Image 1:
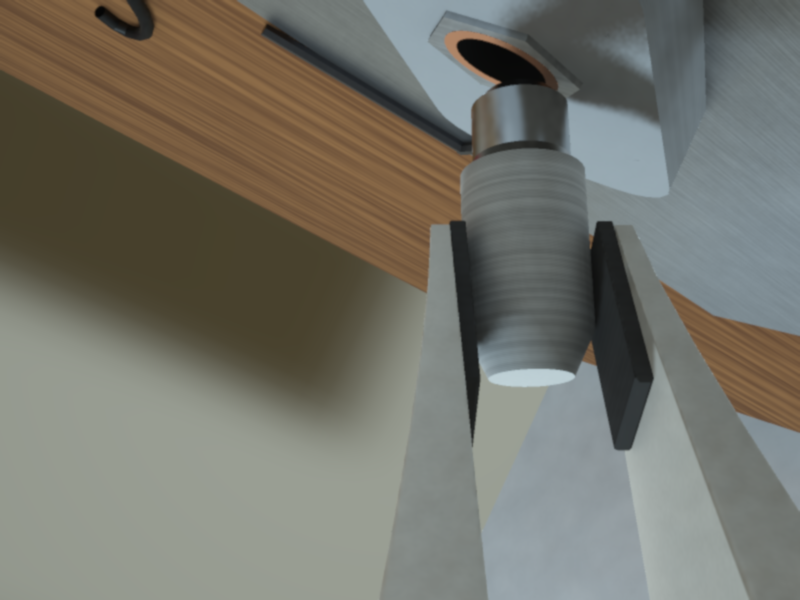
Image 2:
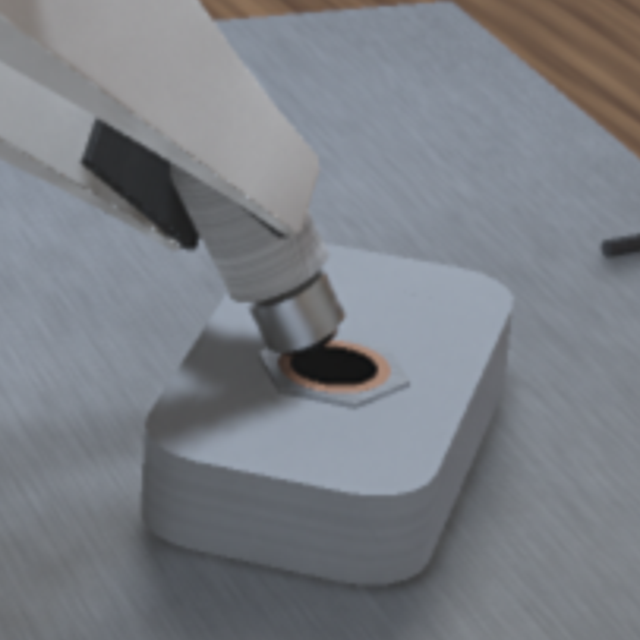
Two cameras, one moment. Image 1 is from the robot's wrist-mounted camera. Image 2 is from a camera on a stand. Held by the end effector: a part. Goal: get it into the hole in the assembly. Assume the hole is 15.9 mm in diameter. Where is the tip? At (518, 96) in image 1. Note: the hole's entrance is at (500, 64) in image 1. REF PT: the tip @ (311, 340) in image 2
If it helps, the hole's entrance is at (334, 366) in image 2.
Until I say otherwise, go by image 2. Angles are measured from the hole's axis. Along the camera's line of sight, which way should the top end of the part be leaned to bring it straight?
Toward the camera
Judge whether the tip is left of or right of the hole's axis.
left
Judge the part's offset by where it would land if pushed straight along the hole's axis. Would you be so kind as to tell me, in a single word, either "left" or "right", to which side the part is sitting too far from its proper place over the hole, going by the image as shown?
left
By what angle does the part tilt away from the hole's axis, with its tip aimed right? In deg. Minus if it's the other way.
+28
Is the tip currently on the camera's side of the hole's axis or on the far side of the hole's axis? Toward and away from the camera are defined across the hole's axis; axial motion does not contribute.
far side
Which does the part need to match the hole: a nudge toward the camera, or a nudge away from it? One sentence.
It needs a nudge toward the camera.
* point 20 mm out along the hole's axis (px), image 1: (448, 174)
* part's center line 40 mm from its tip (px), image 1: (529, 336)
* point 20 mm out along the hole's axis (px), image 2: (341, 265)
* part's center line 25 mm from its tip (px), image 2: (253, 221)
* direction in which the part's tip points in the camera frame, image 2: [0.44, 0.88, 0.19]
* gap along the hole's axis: 4 mm
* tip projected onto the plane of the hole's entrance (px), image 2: (310, 358)
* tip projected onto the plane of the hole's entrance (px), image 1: (528, 75)
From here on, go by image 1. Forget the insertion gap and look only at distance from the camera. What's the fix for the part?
Move it away from the camera.
